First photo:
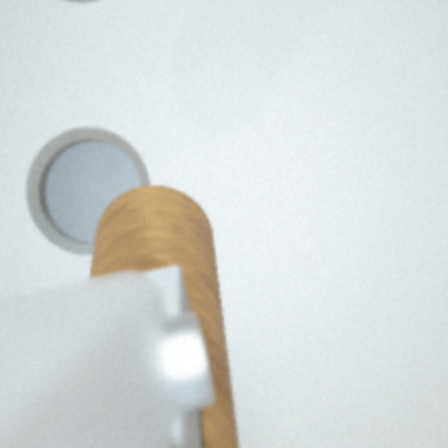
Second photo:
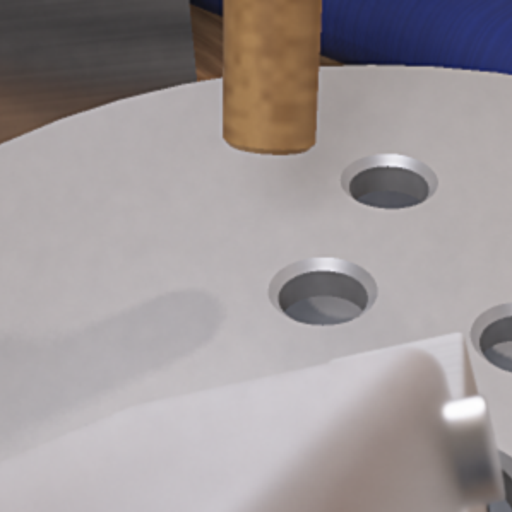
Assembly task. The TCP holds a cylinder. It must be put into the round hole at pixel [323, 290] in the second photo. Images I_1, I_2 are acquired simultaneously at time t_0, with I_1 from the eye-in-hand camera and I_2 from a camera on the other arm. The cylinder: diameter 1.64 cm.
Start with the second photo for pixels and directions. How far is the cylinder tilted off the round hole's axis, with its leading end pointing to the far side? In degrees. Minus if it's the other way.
-20
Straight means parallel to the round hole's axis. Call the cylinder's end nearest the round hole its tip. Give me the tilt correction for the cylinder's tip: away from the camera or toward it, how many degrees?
Away from the camera, 20°
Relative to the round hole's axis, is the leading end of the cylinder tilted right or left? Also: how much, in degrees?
4° left
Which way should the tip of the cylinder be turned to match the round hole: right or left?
Right
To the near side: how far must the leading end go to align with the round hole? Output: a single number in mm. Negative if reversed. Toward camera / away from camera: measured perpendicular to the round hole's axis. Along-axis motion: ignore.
11
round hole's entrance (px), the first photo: (88, 192)
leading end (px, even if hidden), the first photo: (154, 239)
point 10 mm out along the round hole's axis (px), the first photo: (79, 191)
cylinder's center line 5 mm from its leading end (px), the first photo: (154, 253)
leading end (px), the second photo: (269, 146)
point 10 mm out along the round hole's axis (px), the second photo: (322, 246)
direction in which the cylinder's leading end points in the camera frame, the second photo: [-0.09, 0.90, 0.44]
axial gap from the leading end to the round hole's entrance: 24 mm
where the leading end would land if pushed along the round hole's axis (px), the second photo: (275, 255)
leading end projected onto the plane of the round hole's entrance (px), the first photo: (165, 234)
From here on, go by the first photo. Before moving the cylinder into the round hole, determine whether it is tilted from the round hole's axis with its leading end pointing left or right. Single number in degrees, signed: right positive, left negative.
-4
